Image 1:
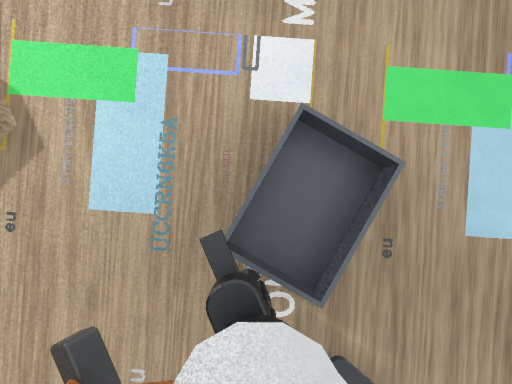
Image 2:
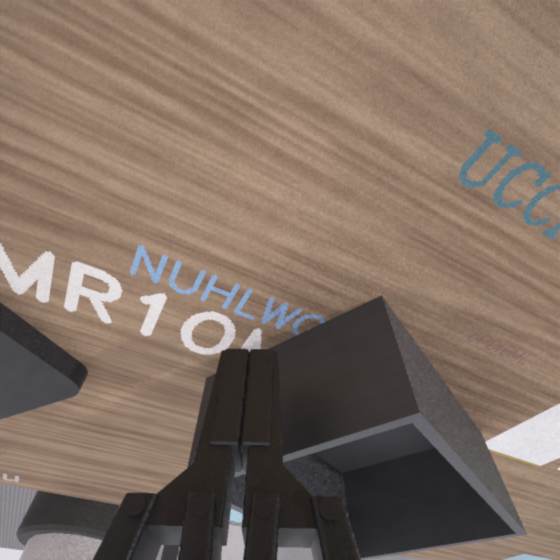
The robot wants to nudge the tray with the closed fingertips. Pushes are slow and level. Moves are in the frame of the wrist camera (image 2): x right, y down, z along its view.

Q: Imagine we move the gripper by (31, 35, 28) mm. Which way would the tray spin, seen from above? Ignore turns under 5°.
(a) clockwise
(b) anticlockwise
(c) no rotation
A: c

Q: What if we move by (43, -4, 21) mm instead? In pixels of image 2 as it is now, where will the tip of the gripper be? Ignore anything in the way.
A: (357, 343)
